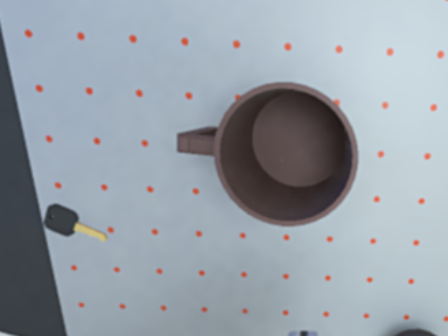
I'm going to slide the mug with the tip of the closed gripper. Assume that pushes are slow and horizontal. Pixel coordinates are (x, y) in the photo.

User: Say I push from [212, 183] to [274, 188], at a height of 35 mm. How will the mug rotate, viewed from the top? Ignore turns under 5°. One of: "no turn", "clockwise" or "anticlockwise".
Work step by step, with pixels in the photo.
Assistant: In the photo, it goes mostly right.
The center of mass is at [287, 145].
The push's line passes below the center of mass.
Pushing right, below the center of mass, turns it counterclockwise.
Answer: anticlockwise
